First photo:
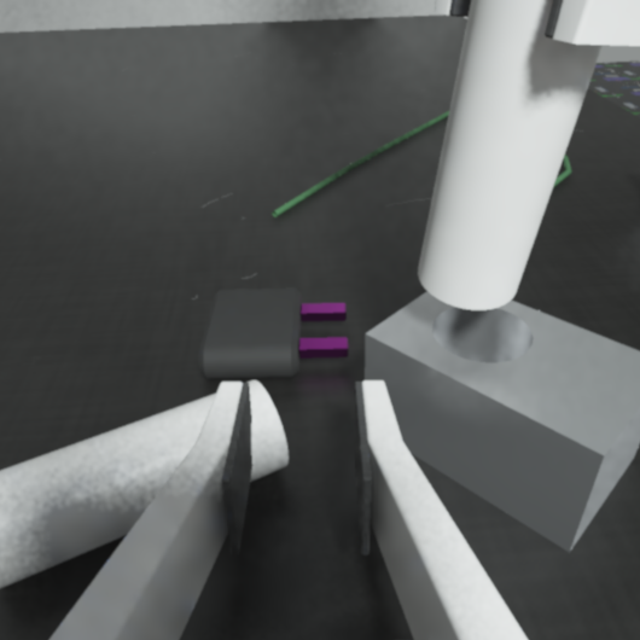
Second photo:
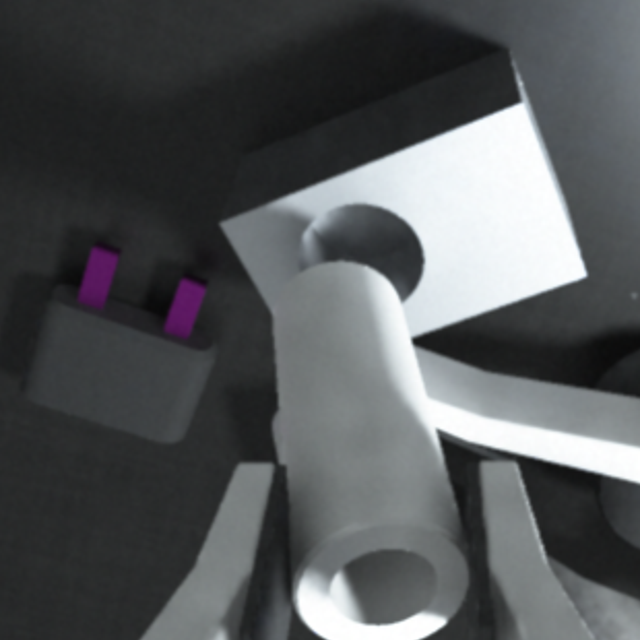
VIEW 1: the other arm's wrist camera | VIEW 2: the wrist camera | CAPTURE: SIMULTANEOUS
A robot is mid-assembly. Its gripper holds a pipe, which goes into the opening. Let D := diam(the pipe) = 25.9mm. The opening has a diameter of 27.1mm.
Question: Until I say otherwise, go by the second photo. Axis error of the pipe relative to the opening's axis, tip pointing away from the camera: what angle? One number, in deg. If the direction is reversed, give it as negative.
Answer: +2.0
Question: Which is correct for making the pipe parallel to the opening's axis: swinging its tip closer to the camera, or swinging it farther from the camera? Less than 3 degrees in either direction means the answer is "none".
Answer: none
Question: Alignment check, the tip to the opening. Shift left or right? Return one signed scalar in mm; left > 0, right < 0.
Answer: -3.8
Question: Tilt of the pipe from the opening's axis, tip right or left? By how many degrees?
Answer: 8.4 degrees left
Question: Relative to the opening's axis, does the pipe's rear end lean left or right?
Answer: right
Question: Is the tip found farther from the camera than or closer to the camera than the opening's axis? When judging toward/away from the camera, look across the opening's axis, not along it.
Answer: farther
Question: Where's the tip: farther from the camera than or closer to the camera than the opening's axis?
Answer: farther
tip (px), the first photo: (467, 277)
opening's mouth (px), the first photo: (481, 331)
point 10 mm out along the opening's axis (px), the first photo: (486, 301)
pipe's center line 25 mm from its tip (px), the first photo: (489, 193)
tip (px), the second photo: (337, 318)
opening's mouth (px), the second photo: (361, 261)
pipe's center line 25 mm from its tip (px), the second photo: (349, 388)
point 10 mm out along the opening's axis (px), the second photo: (359, 285)
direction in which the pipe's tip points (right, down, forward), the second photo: [-0.15, -0.55, 0.82]
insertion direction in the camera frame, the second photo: [0.00, -0.57, 0.82]
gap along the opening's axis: 16.3 mm
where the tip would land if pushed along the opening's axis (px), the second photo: (342, 278)
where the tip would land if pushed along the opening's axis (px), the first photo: (460, 327)
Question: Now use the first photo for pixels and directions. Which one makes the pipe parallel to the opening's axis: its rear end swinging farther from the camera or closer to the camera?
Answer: farther
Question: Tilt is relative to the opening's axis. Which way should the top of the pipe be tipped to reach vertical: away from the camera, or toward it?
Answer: away
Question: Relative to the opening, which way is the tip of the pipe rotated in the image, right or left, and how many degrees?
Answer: Left, 6.3 degrees
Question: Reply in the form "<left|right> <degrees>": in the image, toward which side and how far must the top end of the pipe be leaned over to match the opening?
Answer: left 6.3
